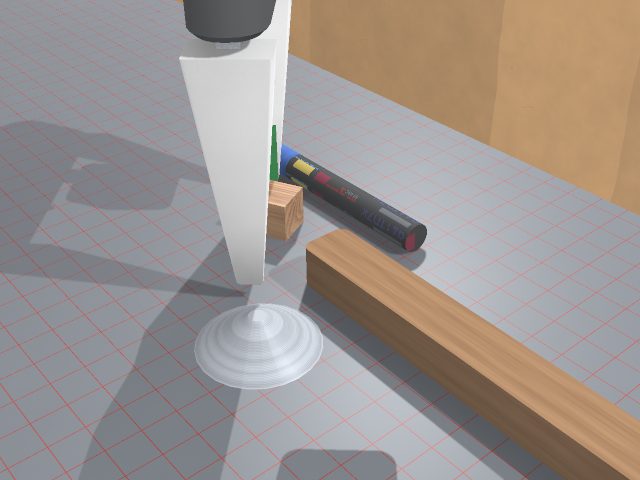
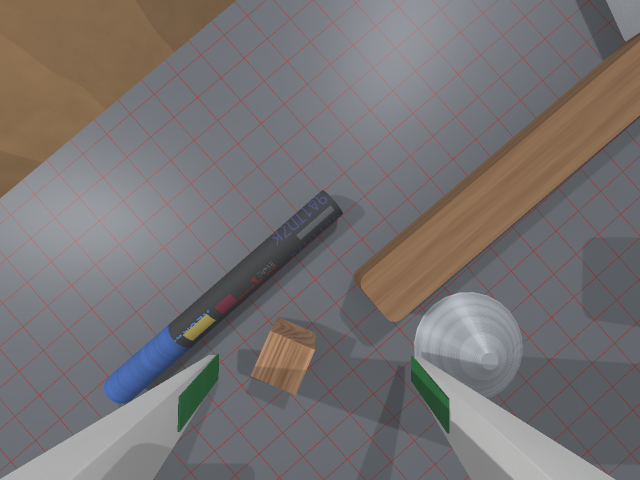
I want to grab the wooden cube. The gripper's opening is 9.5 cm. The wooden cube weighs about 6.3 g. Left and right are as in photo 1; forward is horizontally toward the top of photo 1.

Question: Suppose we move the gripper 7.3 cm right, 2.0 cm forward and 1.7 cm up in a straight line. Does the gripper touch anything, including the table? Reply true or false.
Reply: true
